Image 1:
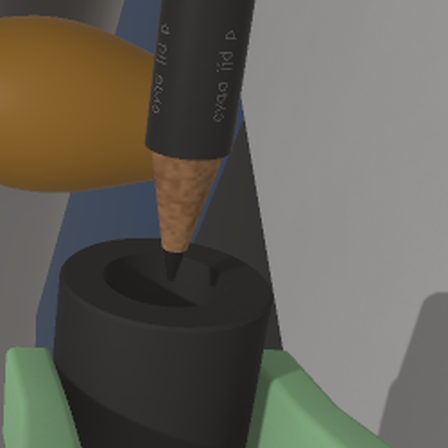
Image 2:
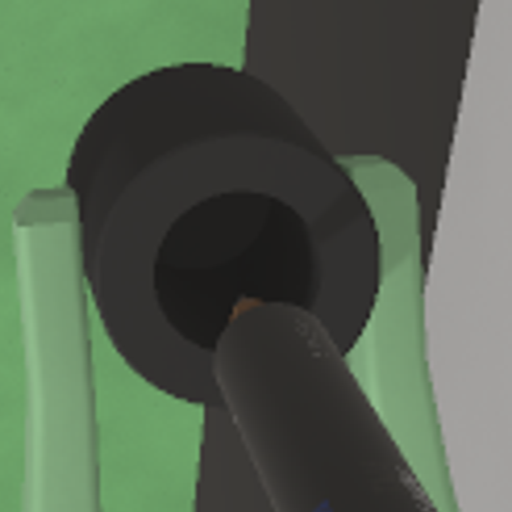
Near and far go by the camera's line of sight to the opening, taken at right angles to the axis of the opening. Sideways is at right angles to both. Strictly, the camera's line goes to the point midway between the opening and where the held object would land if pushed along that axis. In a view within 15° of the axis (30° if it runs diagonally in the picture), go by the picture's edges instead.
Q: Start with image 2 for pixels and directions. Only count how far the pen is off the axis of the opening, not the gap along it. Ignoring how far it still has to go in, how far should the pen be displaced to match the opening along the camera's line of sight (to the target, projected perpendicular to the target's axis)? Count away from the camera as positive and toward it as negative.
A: -2 mm
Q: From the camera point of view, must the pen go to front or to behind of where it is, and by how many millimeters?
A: To front, 2 mm
